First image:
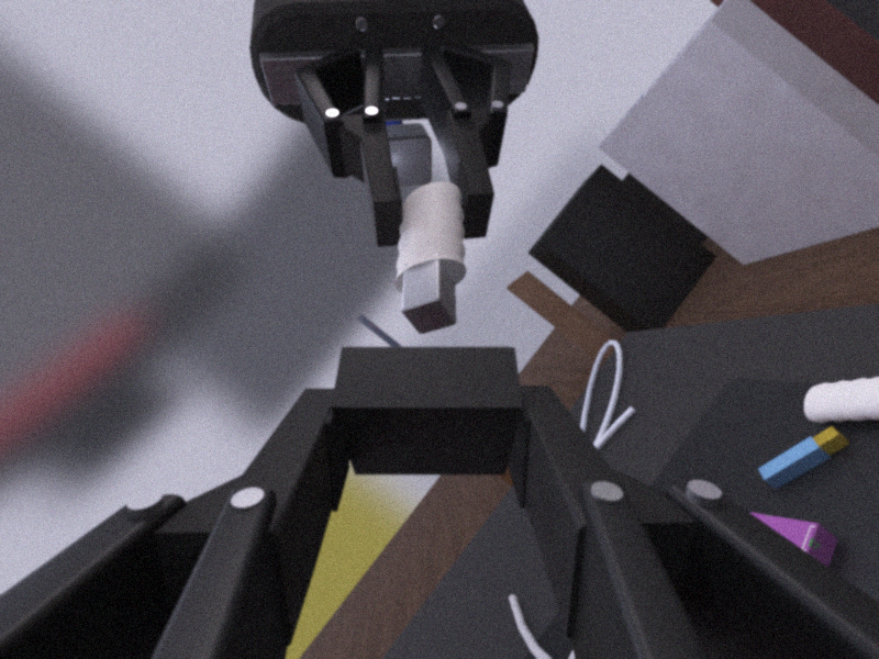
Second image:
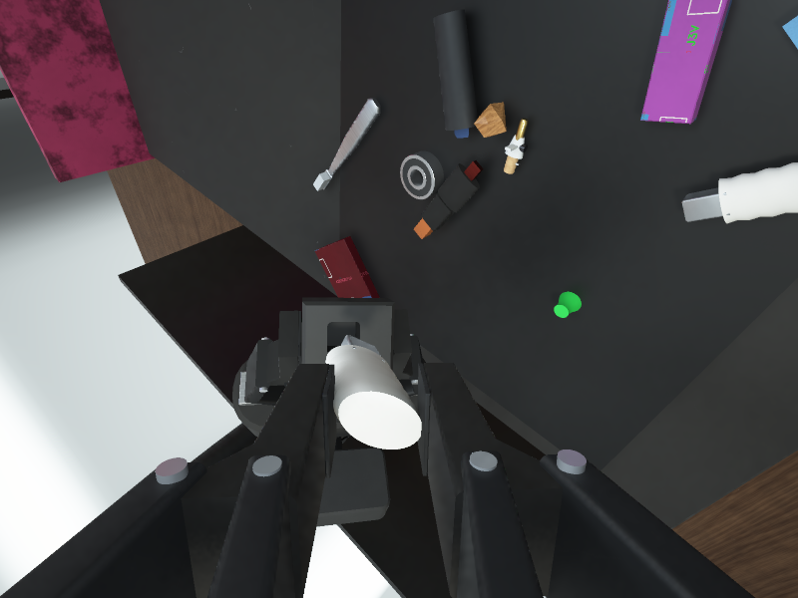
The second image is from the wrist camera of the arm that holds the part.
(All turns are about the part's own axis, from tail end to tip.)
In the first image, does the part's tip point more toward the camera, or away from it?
Toward
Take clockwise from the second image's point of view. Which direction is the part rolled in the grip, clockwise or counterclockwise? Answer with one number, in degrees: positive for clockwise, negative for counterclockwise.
27
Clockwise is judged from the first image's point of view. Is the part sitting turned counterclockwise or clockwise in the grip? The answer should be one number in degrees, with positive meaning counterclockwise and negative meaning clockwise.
27
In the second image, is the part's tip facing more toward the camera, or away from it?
Away
